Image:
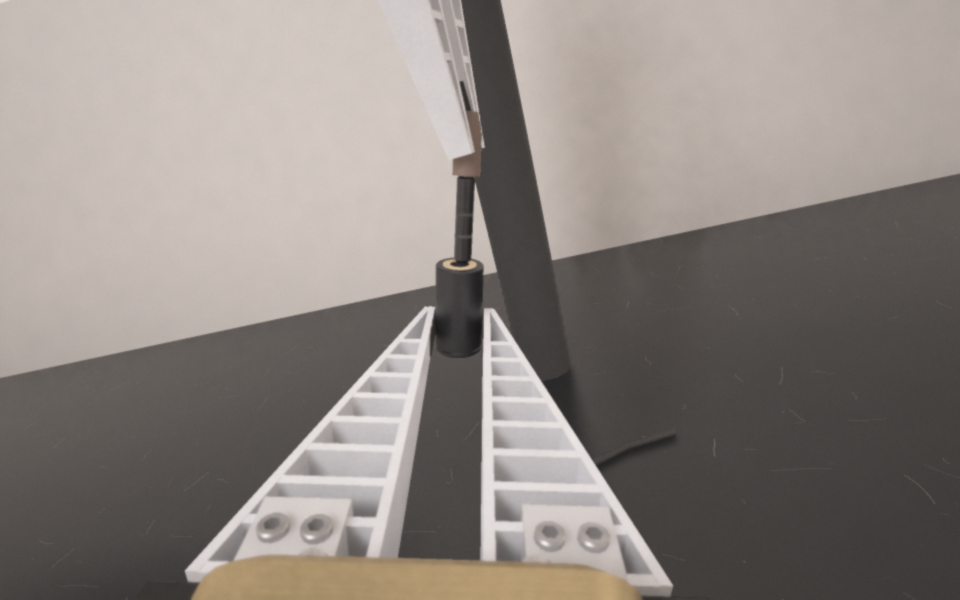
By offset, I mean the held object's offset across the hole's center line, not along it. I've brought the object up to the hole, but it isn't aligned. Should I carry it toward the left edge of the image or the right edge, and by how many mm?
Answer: The left edge, 1.0 mm

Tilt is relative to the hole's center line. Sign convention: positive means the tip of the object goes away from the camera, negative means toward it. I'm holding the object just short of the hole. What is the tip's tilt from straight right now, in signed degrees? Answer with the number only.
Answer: -6.1
